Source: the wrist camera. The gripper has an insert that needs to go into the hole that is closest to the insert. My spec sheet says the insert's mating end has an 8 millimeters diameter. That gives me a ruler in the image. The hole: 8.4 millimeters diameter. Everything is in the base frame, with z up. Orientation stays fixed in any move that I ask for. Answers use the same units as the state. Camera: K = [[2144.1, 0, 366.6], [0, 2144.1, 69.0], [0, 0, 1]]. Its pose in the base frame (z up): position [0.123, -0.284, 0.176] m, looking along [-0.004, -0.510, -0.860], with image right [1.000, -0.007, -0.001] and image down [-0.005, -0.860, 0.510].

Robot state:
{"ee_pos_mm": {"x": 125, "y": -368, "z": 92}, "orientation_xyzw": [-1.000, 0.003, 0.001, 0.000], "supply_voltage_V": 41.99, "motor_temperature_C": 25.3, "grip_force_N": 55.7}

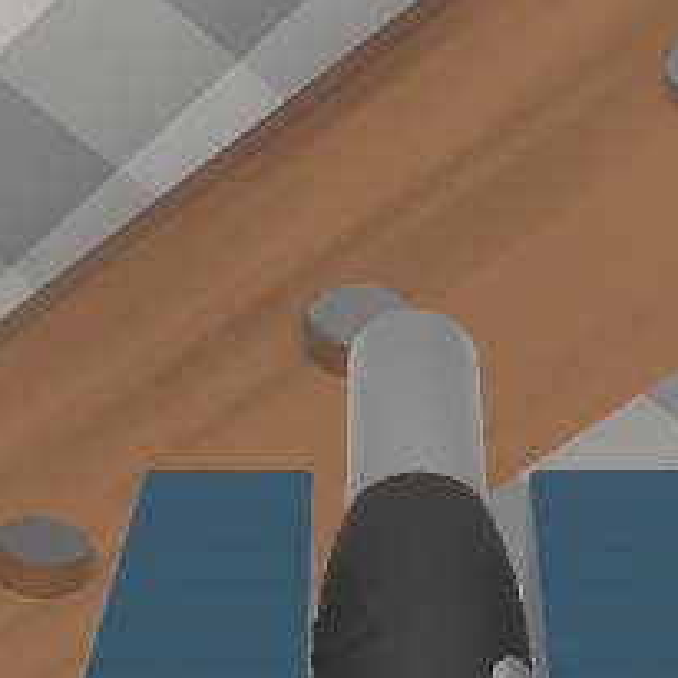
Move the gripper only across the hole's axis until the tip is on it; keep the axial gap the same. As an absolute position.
{"x": 122, "y": -377, "z": 92}
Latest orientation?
[-1.000, 0.003, 0.001, 0.000]
